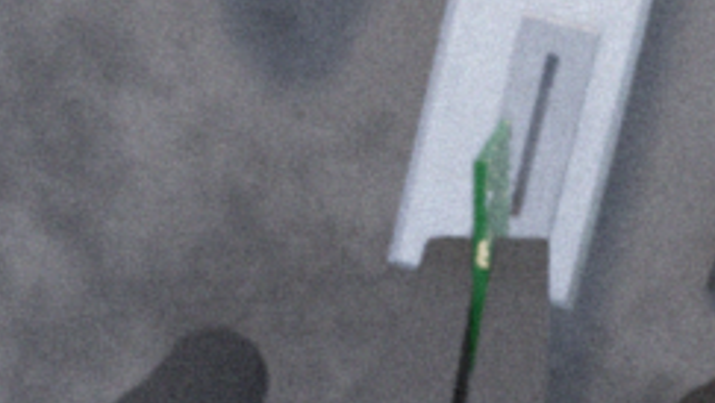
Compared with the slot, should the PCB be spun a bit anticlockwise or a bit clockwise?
clockwise
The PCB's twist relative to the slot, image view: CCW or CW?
CCW
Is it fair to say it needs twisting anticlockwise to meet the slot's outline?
No
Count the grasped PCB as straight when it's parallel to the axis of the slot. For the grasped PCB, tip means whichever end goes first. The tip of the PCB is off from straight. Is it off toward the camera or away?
away
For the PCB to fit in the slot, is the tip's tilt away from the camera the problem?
Yes
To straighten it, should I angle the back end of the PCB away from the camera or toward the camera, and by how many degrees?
Away from the camera, 7.3 degrees
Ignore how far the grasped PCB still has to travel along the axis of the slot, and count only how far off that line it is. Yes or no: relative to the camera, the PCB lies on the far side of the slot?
Yes
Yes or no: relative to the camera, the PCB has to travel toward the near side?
Yes
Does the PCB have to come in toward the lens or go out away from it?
in
